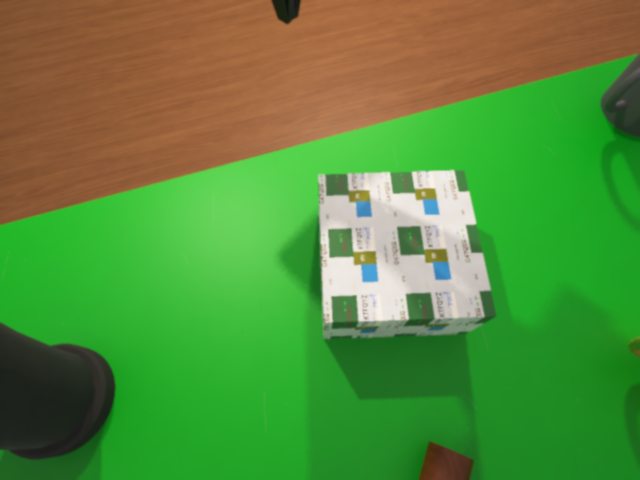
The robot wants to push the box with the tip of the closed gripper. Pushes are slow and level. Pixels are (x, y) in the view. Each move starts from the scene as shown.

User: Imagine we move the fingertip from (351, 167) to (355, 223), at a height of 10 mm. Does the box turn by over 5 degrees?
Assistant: Yes

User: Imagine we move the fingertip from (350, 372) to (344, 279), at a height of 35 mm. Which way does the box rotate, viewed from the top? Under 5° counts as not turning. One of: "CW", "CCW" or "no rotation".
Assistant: CW

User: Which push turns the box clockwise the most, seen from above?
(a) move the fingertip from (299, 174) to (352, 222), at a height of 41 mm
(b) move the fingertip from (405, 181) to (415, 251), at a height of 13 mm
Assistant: (b)
